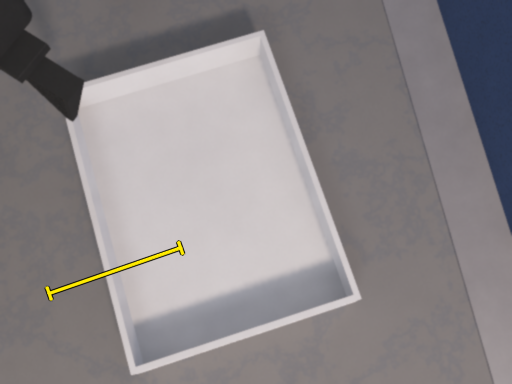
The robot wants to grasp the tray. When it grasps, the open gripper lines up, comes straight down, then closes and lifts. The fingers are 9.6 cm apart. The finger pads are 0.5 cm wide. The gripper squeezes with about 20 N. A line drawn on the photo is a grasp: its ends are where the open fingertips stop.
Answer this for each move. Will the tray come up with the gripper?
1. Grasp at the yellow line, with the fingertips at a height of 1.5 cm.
Yes
